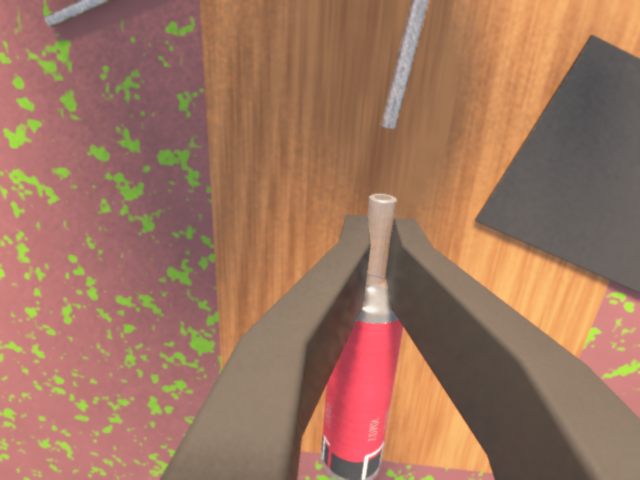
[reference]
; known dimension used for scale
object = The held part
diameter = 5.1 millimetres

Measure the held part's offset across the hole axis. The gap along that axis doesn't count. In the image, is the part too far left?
Yes

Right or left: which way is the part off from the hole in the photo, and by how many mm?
Left, 1 mm

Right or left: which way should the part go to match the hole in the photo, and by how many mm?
Right, 1 mm

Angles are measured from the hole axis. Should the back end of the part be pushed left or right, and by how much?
Left, 8°

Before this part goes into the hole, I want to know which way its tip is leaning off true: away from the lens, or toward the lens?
Away from the lens

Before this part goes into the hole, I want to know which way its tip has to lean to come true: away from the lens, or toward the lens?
Toward the lens

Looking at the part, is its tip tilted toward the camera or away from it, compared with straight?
away
